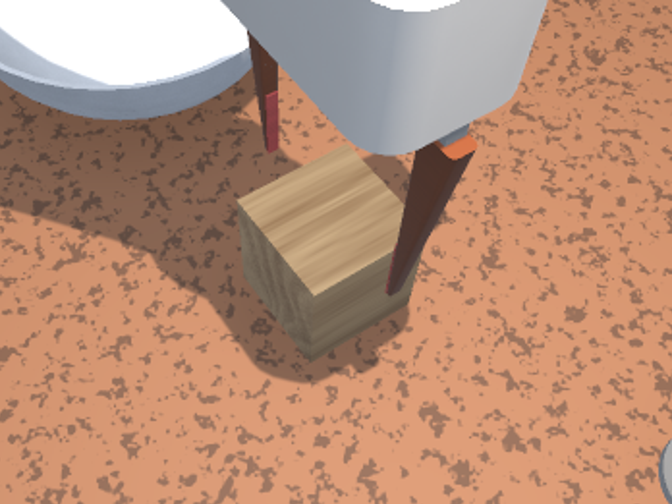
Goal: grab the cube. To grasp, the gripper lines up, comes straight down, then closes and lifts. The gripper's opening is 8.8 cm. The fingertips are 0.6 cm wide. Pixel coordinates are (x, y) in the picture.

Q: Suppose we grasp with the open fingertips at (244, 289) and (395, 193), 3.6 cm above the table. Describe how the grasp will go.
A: It's held firmly, and lifts cleanly.
